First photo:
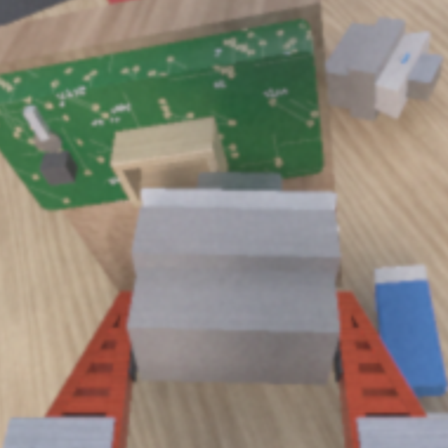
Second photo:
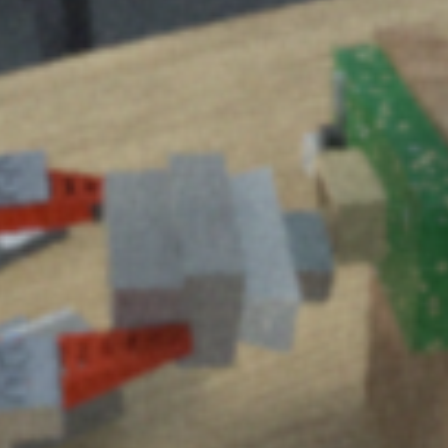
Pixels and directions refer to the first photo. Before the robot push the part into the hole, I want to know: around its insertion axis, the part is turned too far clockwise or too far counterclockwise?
Too far clockwise
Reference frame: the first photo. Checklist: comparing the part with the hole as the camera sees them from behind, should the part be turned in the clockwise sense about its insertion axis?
No
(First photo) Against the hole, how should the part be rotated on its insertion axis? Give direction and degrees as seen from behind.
Anticlockwise 11.3°
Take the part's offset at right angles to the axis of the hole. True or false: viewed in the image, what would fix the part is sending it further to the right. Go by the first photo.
False
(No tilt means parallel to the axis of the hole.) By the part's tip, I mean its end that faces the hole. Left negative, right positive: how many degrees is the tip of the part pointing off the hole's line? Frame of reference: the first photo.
2.1°
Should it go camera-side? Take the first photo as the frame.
No.
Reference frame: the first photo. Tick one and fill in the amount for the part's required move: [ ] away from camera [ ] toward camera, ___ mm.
Away from camera, 2.4 mm
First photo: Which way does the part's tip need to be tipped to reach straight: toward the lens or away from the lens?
Toward the lens, by 5.5°.
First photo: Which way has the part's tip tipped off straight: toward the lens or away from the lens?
Away from the lens, by 5.5°.
